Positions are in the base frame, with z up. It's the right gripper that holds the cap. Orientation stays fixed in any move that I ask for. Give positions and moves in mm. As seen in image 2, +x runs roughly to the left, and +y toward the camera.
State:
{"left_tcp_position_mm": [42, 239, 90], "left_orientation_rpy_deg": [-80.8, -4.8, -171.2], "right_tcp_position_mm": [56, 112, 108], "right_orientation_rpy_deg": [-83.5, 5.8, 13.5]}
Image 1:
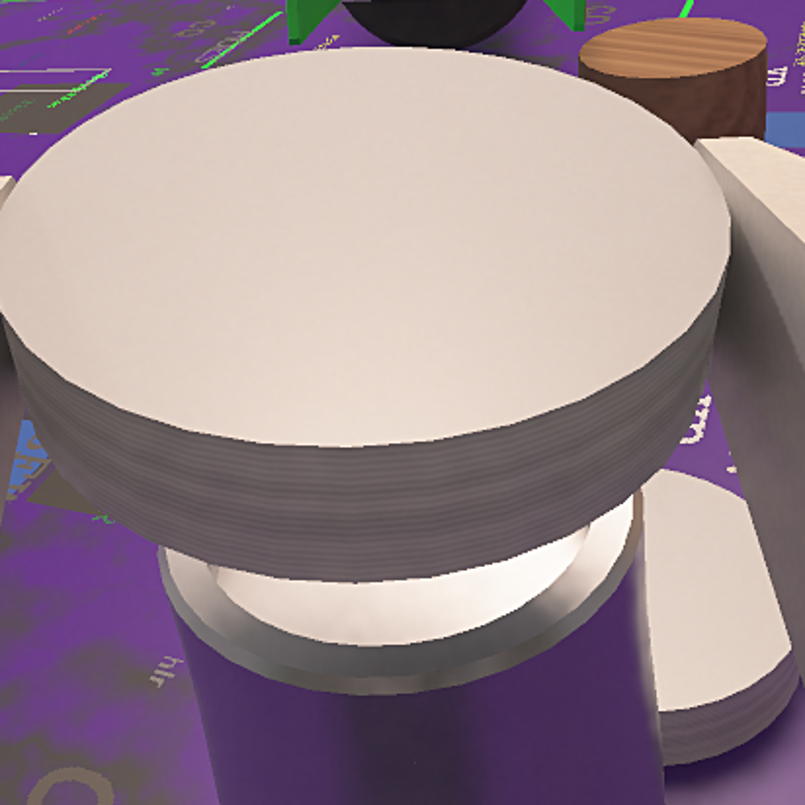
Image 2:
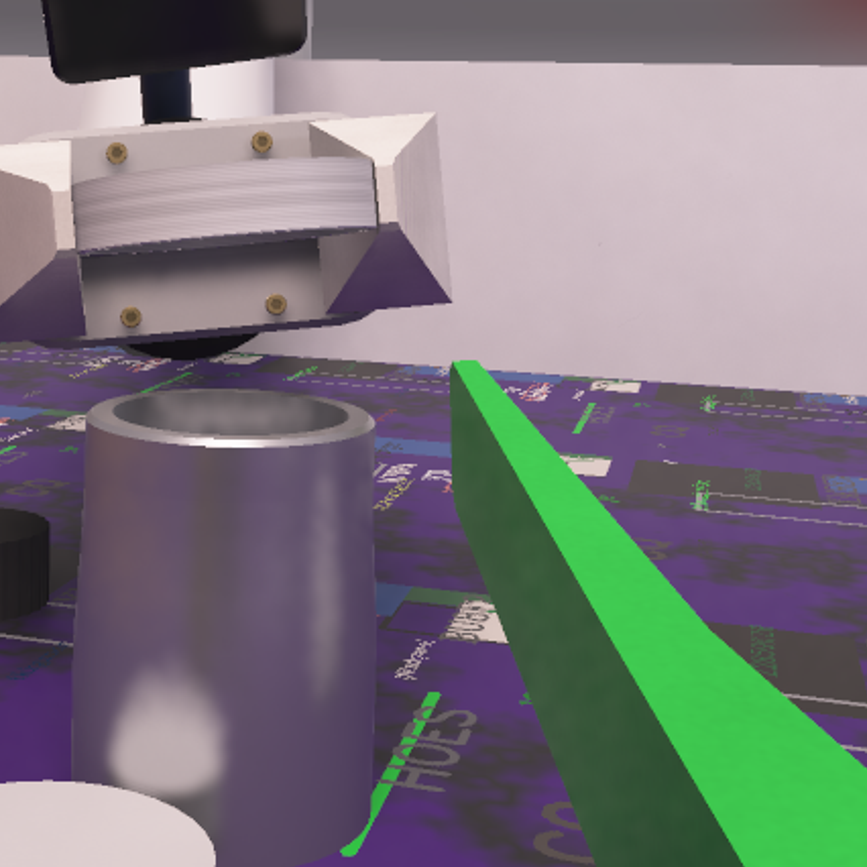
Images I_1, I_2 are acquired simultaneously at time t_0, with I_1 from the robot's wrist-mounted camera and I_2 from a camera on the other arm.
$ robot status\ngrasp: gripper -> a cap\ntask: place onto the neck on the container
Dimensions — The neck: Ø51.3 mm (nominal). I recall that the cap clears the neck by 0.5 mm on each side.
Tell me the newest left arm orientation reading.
[-80.8, -4.8, -171.2]
